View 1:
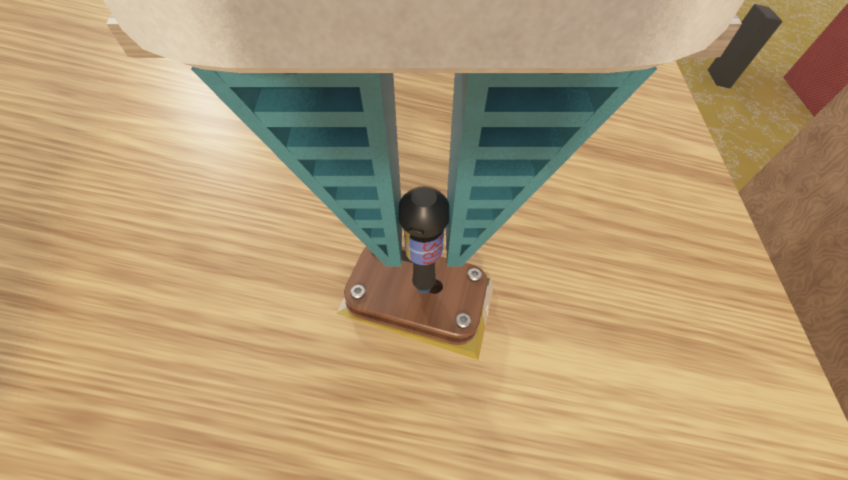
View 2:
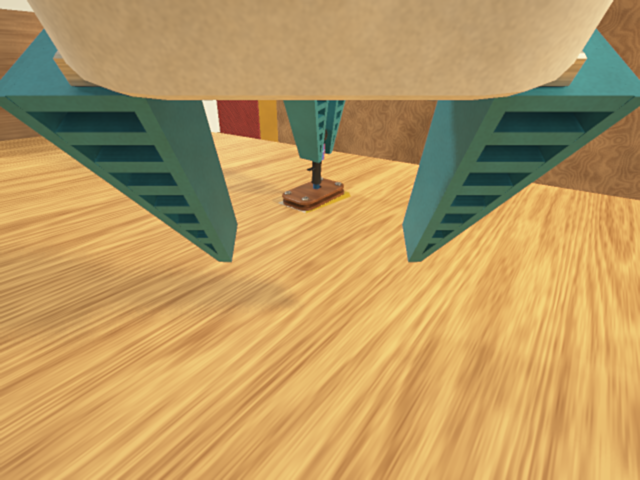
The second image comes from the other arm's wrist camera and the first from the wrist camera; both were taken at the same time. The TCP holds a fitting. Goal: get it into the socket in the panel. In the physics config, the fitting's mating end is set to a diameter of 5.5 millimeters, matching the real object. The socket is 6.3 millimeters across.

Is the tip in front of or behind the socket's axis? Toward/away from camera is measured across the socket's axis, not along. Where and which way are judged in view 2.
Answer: In front

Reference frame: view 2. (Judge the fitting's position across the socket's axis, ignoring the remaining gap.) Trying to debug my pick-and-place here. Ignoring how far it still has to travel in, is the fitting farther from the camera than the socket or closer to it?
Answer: Closer

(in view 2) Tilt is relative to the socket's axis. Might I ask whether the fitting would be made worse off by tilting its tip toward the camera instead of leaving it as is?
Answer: No

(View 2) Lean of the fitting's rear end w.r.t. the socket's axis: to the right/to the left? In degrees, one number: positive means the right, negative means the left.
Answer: 5

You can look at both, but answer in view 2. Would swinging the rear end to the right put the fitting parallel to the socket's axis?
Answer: No

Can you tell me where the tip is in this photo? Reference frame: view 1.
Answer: (424, 286)

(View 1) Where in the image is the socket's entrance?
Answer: (434, 286)

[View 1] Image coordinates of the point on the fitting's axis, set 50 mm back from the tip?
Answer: (424, 198)

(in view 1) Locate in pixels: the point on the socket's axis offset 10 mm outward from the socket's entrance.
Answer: (436, 269)

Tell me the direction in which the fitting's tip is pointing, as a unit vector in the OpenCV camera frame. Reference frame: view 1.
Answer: [0.00, 0.54, 0.84]

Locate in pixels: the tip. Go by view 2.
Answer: (316, 187)

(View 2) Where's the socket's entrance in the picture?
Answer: (317, 186)

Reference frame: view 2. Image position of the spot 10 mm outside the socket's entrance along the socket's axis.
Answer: (317, 175)

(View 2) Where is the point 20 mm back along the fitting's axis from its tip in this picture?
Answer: (316, 164)

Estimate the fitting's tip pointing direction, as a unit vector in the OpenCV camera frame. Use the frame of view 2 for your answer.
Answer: [-0.03, 0.81, 0.59]

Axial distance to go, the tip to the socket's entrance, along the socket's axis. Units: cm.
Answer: 0.1 cm

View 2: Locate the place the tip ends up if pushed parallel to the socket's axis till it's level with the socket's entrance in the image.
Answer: (316, 188)

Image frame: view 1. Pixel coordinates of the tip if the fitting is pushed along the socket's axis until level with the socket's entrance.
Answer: (423, 287)
